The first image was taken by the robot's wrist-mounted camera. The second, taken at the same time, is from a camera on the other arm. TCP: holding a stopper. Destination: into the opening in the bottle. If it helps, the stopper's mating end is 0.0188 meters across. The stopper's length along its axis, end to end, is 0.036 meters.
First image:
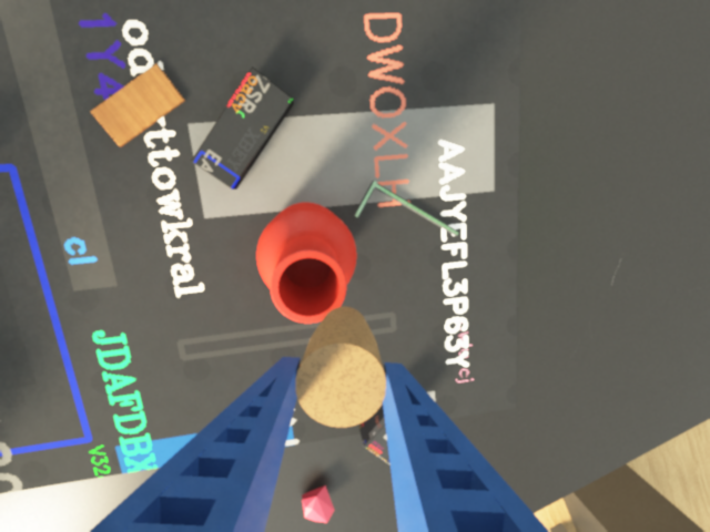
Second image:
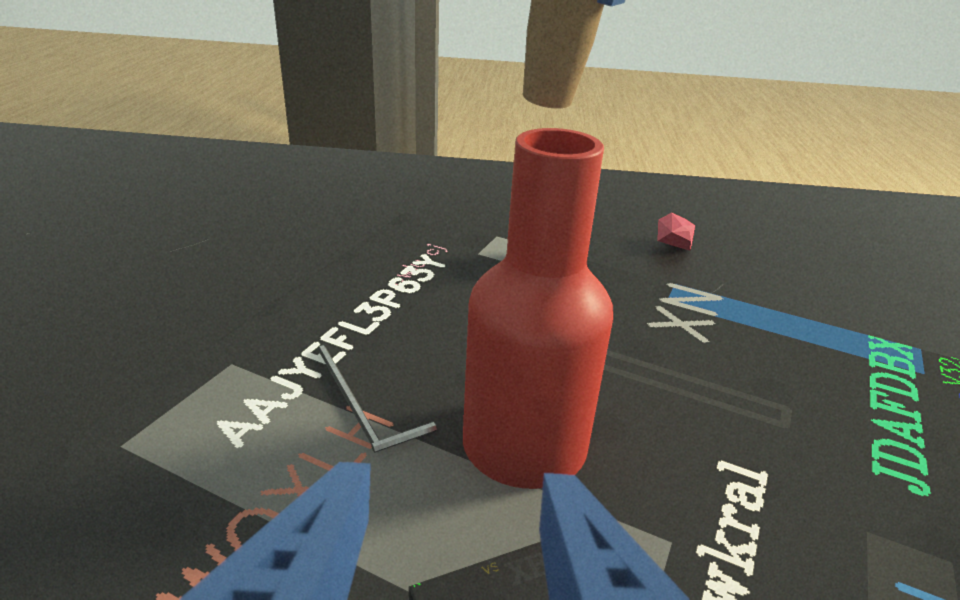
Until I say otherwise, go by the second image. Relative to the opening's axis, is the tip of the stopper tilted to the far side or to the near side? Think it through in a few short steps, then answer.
If it were straight, the stopper would be seen about 75° from end-on
It's seen about 71° from end-on
Its tail end leans 75 - 71 = 4° to the near side, so its tip points to the far side
Answer: far side
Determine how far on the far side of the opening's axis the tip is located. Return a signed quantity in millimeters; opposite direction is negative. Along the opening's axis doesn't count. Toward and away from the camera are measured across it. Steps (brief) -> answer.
The second image: tip at x=547, y=98, opening at x=559, y=141
The first image: tip at x=344, y=328, opening at x=309, y=287
Let g be the gap along the axis, d the offset away from the second image's camera, and s the offset to the right in the second image
s ≈ -4.9 mm
In the second image it looks 11.8 mm out along the axis: 0.95 g + 0.32 d = 11.8
In the first image it looks 13.5 mm out along the axis: 0.26 g + 0.89 d + 0.37 s = 13.5
Solving: g = 7.3 mm, d = 15.1 mm
Answer: 15.1
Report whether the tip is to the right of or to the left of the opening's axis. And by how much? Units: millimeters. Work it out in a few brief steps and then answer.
Tip at x=547, y=98, opening at x=559, y=141
Gap along the axis ≈ 7.5 mm
Pushed straight in, it lands at x=544, y=123
Its miss has a component of 17.1 px left
Scale that way ≈ 3.48 px/mm
Offset = 17.1 / 3.48 = 4.9 mm
Answer: 4.9 mm left
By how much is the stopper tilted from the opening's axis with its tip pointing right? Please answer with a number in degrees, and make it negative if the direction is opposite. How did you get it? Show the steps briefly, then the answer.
Tip at x=547, y=98
20 mm back along its center line: x=562, y=27
If it were straight, that would be at x=554, y=25
The difference has a component of 7.8 px right
At about 3.65 px/mm, that's 7.8 / 3.65 = 2.1 mm
Its tail end leans asin(2.1 / 20) = 6° that way, so its tip points left
Answer: -6
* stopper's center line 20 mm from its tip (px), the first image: x=342, y=355
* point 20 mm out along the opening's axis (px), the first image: x=310, y=306
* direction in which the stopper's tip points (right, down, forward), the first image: [-0.01, -0.18, 0.98]
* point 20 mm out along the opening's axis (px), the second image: x=568, y=67
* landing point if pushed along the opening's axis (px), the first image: x=341, y=320
